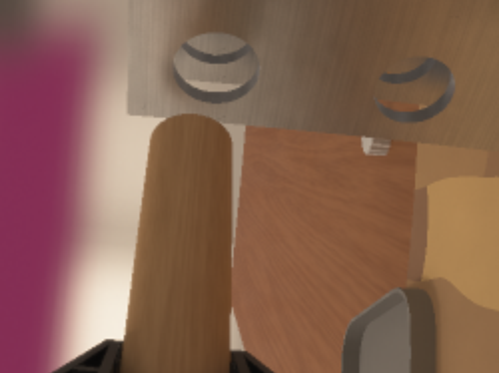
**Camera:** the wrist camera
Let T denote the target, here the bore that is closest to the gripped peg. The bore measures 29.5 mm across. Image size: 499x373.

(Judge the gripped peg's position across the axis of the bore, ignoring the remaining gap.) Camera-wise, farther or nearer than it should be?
Farther

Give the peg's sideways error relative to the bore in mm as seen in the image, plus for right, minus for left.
-7 mm
